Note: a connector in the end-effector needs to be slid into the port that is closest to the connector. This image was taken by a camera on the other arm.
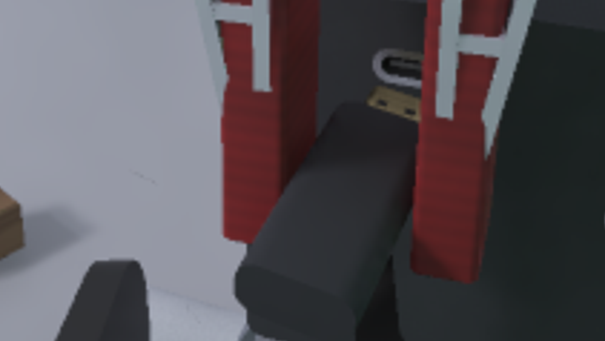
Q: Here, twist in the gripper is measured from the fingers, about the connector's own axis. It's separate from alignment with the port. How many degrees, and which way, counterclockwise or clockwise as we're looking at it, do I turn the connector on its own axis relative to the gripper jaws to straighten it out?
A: 7 degrees counterclockwise

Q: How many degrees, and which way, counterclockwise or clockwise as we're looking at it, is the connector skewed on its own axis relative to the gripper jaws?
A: 7 degrees clockwise

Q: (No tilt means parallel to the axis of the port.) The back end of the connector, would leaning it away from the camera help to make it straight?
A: No

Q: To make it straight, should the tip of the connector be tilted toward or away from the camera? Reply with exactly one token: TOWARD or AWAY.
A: AWAY

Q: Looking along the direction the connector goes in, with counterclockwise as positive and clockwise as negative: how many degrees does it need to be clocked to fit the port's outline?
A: 6°

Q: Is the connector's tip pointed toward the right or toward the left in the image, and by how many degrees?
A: Toward the right, 3°

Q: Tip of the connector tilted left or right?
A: Right

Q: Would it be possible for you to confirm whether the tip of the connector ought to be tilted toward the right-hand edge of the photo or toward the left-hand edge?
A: It ought to be tilted toward the left-hand edge.

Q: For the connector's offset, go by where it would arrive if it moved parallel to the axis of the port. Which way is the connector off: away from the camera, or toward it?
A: away
